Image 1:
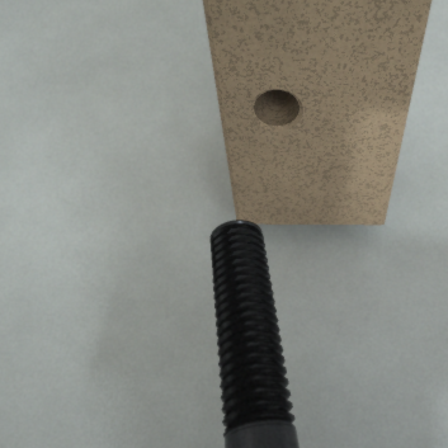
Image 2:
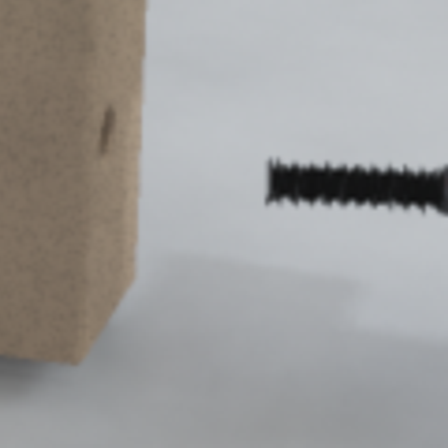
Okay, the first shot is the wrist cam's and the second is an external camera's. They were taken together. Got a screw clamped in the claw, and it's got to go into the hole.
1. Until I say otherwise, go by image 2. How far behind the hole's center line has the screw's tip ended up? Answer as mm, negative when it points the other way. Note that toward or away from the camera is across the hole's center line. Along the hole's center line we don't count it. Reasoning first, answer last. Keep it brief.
Image 2: tip at [266, 181], hole at [107, 135]
Image 1: tip at [236, 235], hole at [276, 110]
Let g be the gap along the axis, d the offset away from image 2's camera, and s the offset downward in image 2
s ≈ 4.9 mm
In image 2 it looks 31.1 mm out along the axis: 0.97 g + 0.22 d = 31.1
In image 1 it looks -6.4 mm across the axis (right is positive): 0.95 d - 0.31 s = -6.4
Solving: g = 33.2 mm, d = -5.1 mm
So: -5.1

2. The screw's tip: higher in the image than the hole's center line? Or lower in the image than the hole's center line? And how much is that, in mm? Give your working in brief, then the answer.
Tip at [266, 181], hole at [107, 135]
Gap along the axis ≈ 33.1 mm
Pushed straight in, it lands at [98, 160]
Its miss has a component of 25.5 px toward the bottom of the picture
Scale that way ≈ 5.2 px/mm
Offset = 25.5 / 5.2 = 4.9 mm
So: Lower, 4.9 mm

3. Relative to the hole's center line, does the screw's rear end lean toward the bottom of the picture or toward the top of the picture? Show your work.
Tip at [266, 181]
30 mm back along its center line: [425, 189]
If it were straight, that would be at [423, 201]
The difference has a component of 12.6 px toward the top of the picture
At about 5.32 px/mm, that's 12.6 / 5.32 = 2.4 mm
Its rear end leans asin(2.4 / 30) = 5° that way, so its tip points toward the bottom of the picture
So: Up

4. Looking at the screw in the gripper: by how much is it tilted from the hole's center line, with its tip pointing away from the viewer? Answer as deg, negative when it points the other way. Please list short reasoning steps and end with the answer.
If it were straight, the screw would be seen about 80° from end-on
It's seen about 89° from end-on
Its rear end leans 89 - 80 = 9° away from the viewer, so its tip points toward the viewer
So: -9

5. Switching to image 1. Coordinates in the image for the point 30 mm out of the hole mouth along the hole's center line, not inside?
[271, 213]

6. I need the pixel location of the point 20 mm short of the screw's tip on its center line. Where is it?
[248, 339]

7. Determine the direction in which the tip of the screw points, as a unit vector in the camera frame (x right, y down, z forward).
[-0.13, -0.70, 0.71]

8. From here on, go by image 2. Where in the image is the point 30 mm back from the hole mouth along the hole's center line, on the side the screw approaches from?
[259, 154]

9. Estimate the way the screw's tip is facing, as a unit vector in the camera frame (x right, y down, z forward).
[-1.00, -0.05, 0.08]

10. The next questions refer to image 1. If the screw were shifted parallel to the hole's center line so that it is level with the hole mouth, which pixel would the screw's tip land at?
[248, 120]

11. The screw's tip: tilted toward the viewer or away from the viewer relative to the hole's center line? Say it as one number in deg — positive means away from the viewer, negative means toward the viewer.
2
